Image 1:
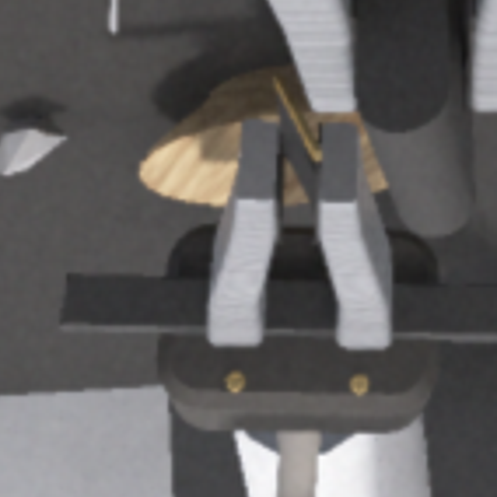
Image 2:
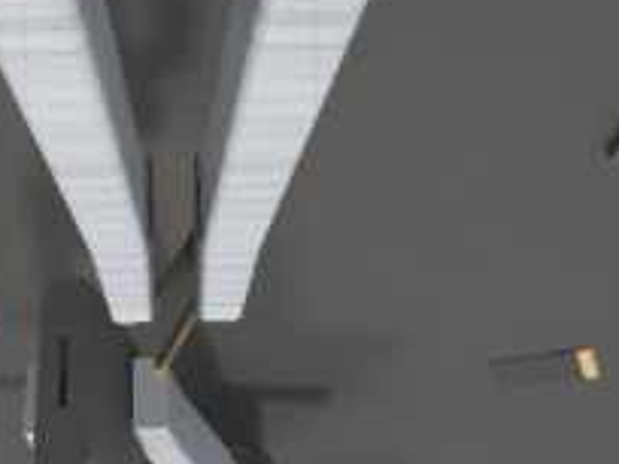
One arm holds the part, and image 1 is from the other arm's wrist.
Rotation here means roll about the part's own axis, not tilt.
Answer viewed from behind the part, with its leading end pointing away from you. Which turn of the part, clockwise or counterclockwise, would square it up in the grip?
counterclockwise

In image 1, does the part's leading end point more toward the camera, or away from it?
toward

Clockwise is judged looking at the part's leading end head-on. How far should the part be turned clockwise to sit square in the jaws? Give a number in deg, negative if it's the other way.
+28

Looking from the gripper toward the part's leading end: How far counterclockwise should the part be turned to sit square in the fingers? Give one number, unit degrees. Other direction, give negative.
+28
